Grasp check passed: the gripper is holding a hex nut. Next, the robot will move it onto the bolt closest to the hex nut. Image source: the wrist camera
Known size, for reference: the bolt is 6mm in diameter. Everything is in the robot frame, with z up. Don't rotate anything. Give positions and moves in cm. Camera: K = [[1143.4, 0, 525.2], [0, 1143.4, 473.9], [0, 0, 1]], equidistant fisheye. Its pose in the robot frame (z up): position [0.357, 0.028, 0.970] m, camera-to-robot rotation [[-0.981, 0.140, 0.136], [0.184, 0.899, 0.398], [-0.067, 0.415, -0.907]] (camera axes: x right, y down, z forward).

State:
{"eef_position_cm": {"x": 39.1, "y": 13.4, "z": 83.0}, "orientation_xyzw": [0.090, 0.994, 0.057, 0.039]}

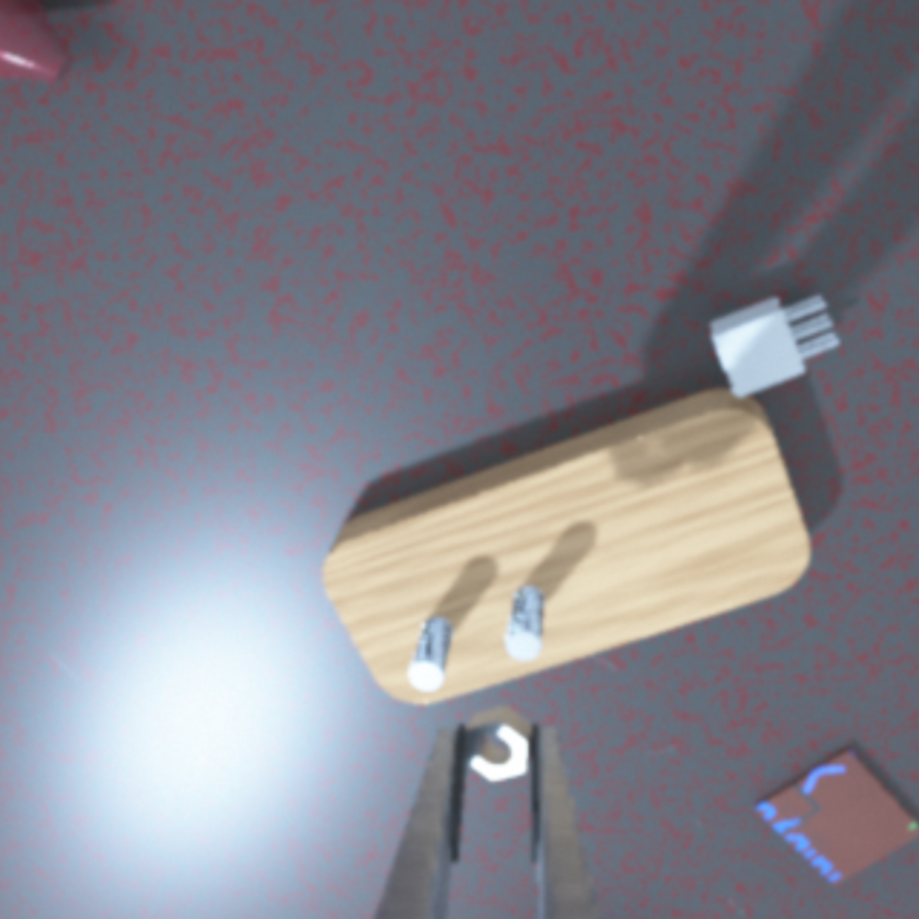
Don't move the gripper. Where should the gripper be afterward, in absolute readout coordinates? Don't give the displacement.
{"x": 39.1, "y": 13.4, "z": 83.0}

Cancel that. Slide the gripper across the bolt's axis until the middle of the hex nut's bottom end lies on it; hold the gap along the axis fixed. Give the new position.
{"x": 38.9, "y": 13.1, "z": 83.0}

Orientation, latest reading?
[0.090, 0.994, 0.057, 0.039]
